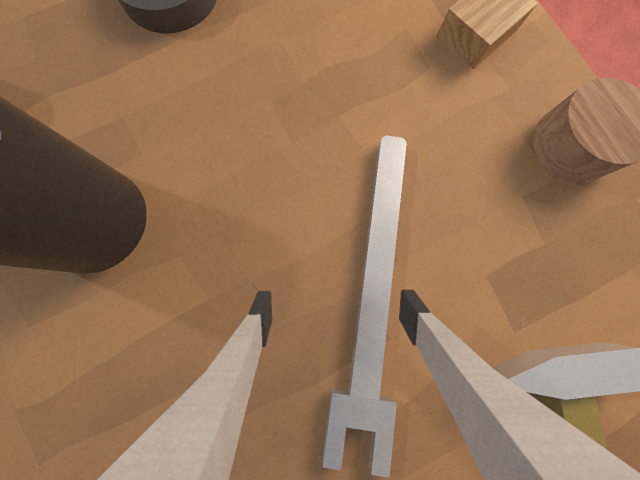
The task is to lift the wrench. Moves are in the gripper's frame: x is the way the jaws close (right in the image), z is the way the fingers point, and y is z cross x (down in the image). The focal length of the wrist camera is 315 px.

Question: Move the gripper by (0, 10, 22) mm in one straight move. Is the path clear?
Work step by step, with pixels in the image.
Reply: Path of the gripper's tip: (336, 305) to (332, 304)
Height above the table: 52 mm to 28 mm
Nothing is in the way.
Answer: Yes.

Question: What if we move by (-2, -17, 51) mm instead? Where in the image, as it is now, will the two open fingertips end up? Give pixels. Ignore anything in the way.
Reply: (278, 241) and (376, 241)

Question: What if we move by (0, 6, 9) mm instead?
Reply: (274, 308) and (393, 307)
